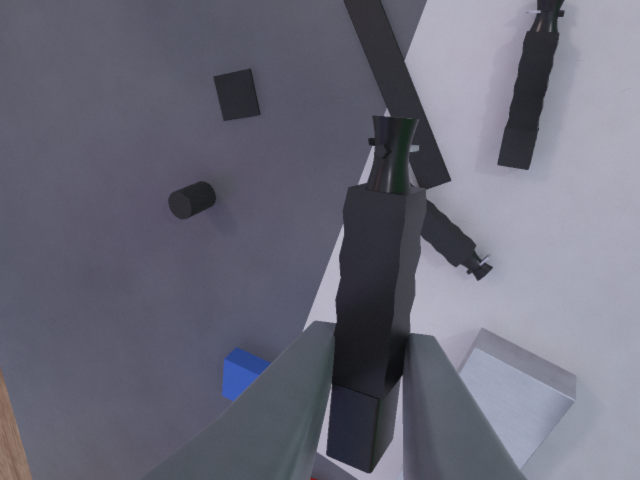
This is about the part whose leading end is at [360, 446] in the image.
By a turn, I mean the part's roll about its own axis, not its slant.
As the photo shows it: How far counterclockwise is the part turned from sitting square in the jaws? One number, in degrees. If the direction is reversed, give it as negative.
-20
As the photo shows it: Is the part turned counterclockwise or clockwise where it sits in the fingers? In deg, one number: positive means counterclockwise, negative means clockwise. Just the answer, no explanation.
-20
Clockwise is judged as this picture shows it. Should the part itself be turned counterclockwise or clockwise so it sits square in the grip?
Counterclockwise
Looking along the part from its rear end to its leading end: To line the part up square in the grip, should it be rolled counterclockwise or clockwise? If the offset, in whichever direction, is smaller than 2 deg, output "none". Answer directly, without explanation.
Counterclockwise
